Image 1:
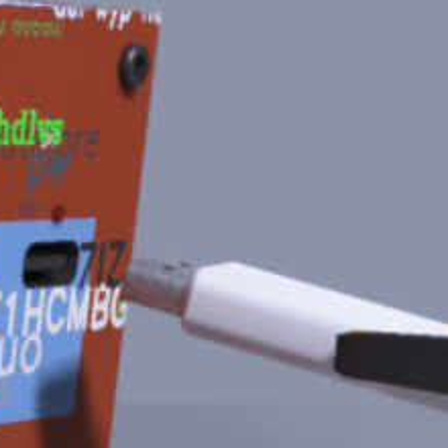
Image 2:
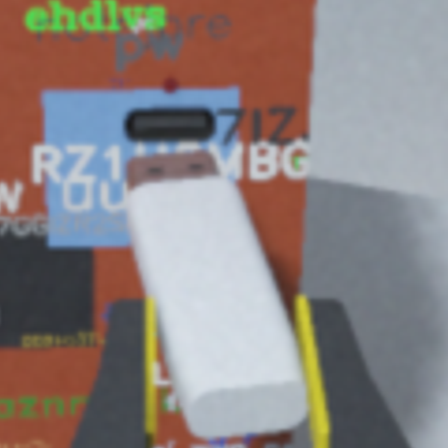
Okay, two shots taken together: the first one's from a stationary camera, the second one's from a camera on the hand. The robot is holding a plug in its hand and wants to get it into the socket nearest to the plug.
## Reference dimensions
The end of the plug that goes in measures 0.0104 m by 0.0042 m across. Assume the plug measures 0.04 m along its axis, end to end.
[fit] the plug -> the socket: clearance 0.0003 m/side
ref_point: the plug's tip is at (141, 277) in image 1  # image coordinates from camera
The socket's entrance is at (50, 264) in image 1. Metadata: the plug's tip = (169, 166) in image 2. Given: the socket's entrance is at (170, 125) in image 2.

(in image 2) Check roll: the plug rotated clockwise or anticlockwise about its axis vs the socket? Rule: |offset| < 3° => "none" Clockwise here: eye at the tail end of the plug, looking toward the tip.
none

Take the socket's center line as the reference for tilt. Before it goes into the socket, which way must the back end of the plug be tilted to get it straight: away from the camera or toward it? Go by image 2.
The back end must be tilted 9° toward the camera.

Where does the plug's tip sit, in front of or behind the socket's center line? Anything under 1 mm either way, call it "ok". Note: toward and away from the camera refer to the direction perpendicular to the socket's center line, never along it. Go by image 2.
ok

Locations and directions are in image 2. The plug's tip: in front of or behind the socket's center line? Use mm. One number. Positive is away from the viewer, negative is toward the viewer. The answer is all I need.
0

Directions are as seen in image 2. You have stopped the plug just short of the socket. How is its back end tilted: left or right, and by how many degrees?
Right, 7°

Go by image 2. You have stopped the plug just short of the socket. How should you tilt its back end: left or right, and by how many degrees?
Left, 7°

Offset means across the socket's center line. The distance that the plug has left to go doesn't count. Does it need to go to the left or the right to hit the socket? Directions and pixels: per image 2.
right

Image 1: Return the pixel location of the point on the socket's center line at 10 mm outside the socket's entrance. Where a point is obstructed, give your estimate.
(134, 277)

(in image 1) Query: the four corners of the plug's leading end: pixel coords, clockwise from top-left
(126, 260), (165, 254), (155, 293), (116, 300)

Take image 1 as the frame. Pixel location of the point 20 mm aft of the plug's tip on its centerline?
(325, 332)

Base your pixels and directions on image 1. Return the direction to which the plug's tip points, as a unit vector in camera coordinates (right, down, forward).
[-0.84, -0.32, 0.44]

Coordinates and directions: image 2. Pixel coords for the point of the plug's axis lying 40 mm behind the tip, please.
(249, 409)

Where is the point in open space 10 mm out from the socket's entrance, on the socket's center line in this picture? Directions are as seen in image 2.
(175, 163)

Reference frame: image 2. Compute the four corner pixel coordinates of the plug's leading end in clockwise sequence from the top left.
(123, 155), (215, 147), (213, 177), (123, 185)

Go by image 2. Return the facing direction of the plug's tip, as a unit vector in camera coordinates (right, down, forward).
[-0.18, -0.62, 0.76]

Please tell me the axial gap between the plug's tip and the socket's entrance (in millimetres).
11 mm

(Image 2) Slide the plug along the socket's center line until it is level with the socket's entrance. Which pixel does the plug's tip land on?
(163, 123)

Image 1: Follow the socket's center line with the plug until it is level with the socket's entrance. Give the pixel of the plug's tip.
(47, 262)

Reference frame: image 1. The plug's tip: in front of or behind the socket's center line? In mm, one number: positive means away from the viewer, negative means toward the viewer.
-1
